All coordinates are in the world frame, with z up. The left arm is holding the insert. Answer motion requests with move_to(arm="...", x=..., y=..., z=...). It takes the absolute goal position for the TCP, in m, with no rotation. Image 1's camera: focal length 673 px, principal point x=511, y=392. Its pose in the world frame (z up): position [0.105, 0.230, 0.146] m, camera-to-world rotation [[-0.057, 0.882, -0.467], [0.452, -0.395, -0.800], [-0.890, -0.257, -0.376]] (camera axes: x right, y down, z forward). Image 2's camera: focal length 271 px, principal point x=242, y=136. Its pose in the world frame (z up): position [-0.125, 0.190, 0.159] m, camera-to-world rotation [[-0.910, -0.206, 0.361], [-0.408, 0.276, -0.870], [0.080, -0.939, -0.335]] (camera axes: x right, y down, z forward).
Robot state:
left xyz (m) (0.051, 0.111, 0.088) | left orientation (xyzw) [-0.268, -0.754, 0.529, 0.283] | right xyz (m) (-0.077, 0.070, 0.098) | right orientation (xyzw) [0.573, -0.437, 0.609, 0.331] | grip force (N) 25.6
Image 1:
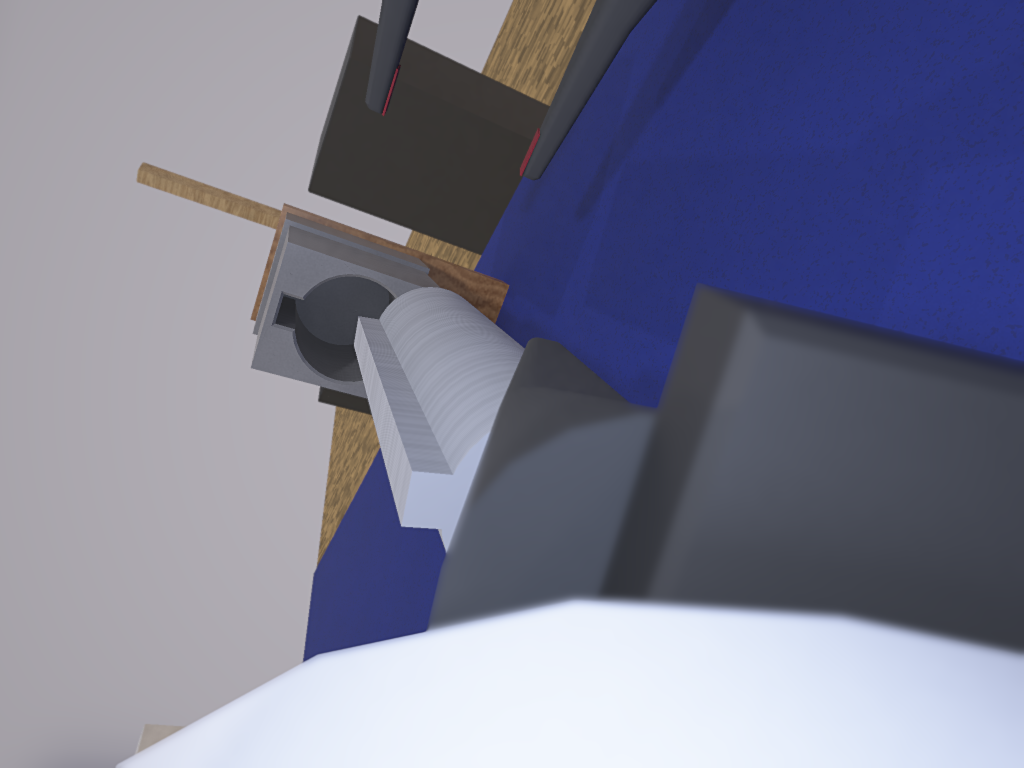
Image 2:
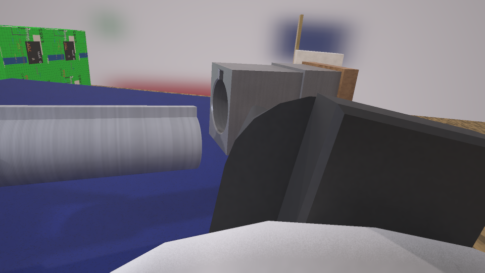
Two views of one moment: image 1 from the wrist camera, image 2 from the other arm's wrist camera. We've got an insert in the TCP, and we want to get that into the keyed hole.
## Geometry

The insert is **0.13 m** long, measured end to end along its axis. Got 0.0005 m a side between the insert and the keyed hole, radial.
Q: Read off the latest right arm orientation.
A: [0.573, -0.437, 0.609, 0.331]

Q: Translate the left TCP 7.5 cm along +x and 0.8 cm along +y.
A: move_to(arm="left", x=0.126, y=0.119, z=0.088)
